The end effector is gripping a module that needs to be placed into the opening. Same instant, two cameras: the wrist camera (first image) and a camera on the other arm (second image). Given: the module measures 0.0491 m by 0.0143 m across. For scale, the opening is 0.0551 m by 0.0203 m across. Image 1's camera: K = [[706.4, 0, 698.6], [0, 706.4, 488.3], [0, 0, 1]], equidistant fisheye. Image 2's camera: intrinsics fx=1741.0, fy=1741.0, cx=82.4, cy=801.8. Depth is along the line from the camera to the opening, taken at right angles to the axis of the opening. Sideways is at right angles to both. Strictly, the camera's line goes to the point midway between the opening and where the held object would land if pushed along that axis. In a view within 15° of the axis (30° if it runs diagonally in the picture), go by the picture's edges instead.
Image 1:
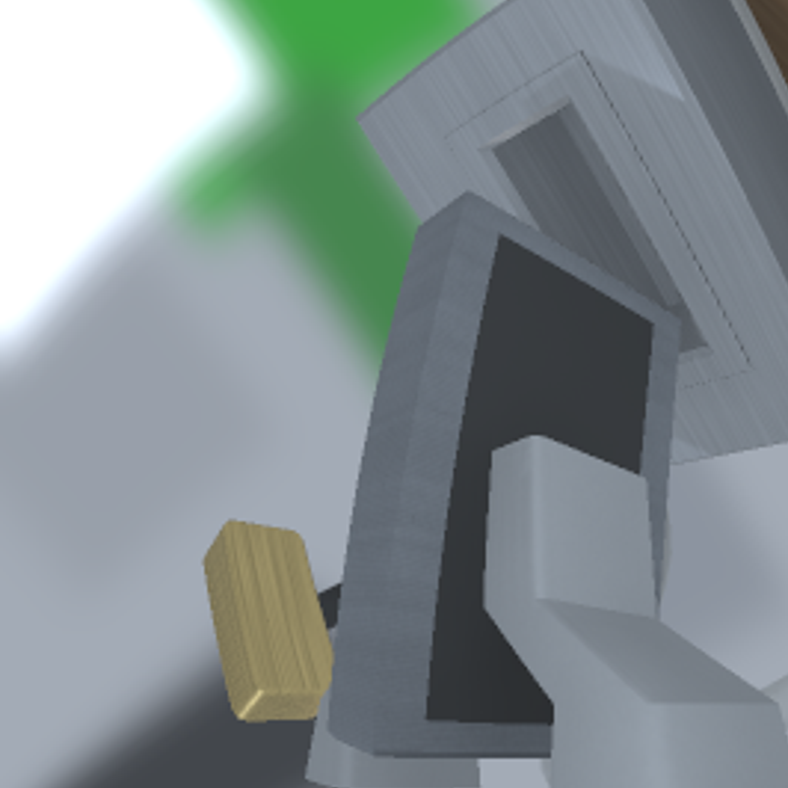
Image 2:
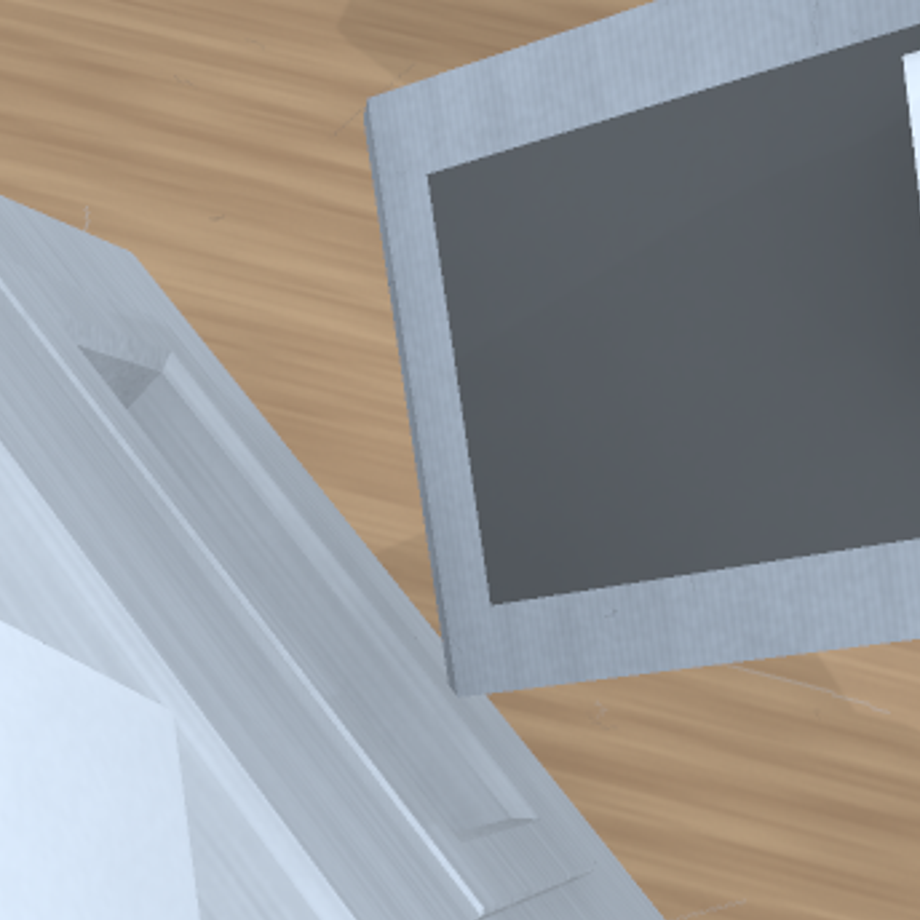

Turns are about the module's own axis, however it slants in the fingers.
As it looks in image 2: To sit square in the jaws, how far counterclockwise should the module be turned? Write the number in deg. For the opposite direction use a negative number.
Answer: -2
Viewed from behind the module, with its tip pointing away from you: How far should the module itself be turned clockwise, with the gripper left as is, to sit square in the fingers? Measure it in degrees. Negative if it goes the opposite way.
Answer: 2
